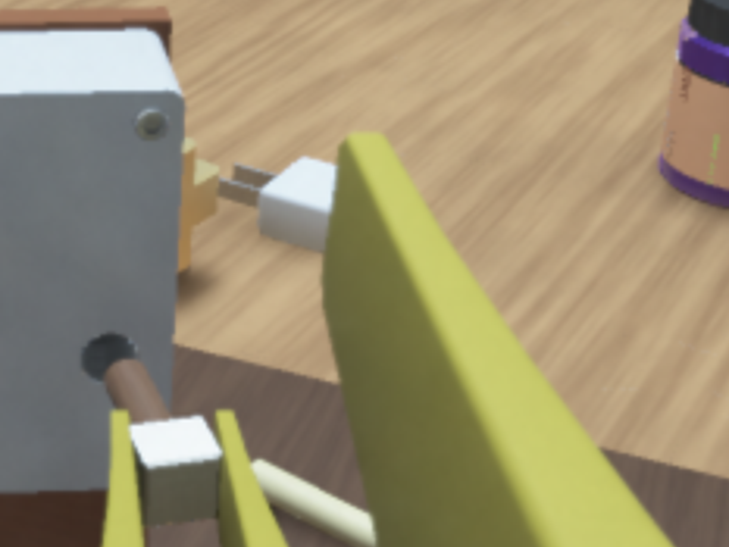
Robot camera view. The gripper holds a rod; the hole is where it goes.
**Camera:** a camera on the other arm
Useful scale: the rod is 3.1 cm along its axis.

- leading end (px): (125, 378)
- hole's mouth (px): (109, 359)
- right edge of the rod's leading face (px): (147, 372)
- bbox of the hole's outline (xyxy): [81, 335, 137, 383]
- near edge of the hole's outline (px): (103, 336)
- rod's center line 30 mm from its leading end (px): (180, 487)
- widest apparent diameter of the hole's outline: 56 px
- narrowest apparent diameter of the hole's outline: 48 px
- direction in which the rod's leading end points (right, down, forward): [-0.18, -0.38, 0.91]
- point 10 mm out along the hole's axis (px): (116, 391)
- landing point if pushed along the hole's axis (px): (115, 335)
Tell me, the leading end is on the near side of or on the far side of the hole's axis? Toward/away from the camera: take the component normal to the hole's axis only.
near side
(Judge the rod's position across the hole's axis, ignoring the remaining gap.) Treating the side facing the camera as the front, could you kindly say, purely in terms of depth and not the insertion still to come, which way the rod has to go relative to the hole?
Toward the back
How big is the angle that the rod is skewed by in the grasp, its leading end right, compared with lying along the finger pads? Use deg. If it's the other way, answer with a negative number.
-13
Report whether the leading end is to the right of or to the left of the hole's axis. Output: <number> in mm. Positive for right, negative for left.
2
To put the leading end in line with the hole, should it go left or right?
left
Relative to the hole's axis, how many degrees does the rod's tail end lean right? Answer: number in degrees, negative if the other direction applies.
8
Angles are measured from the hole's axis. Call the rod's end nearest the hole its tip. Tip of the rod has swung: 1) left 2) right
1
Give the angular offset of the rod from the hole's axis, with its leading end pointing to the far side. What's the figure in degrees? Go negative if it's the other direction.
-2
